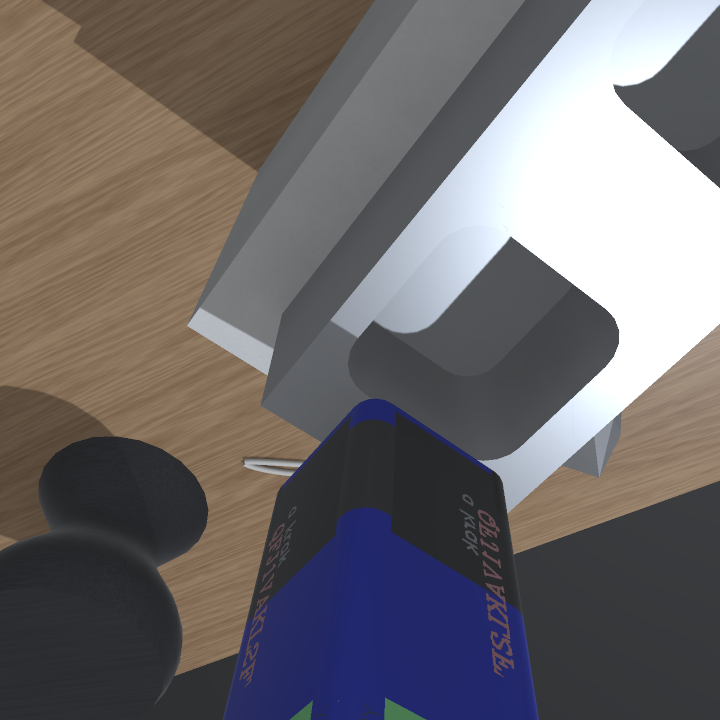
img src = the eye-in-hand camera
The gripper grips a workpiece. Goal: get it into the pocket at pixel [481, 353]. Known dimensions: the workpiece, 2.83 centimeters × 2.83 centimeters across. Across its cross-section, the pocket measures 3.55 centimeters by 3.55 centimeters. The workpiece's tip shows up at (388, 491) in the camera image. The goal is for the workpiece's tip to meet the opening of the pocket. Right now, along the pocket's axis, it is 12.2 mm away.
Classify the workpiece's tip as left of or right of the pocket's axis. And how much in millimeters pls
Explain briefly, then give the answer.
Tip at (388, 491), pocket at (481, 353)
Gap along the axis ≈ 12.2 mm
Pushed straight in, it lands at (386, 446)
Its miss has a component of 105.3 px left
Scale that way ≈ 5.95 px/mm
Offset = 105.3 / 5.95 = 17.7 mm
So: Left, 17.7 mm
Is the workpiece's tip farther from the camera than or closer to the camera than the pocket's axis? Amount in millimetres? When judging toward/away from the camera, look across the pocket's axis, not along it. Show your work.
Tip at (388, 491), pocket at (481, 353)
Gap along the axis ≈ 12.2 mm
Pushed straight in, it lands at (386, 446)
Its miss has a component of 81.1 px farther from the camera
Scale that way ≈ 4.95 px/mm
Offset = 81.1 / 4.95 = 16.4 mm
So: Farther, 16.4 mm
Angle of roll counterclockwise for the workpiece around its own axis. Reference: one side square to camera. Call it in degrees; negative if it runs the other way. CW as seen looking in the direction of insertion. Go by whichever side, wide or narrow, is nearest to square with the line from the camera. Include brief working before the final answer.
Across its tip, its midline runs from (318, 448) to (453, 532)
Square to the camera, that would run from (303, 486) to (473, 496)
So it's rolled about 36° clockwise
So: -36
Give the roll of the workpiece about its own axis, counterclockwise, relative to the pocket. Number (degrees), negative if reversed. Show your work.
Across its tip, its midline runs from (318, 448) to (453, 532)
Matched to the pocket, that would run from (318, 448) to (453, 532)
So it's rolled about 0°
So: 0
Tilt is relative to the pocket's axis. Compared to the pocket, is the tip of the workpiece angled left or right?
Right.
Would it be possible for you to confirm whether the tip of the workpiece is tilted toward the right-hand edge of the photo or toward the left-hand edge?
It is tilted toward the right-hand edge.
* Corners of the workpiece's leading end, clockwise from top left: (371, 391), (509, 482), (402, 577), (271, 500)
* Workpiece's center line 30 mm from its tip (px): (380, 646)
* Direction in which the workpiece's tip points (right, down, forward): [0.06, -0.51, 0.86]
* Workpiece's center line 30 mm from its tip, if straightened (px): (391, 645)
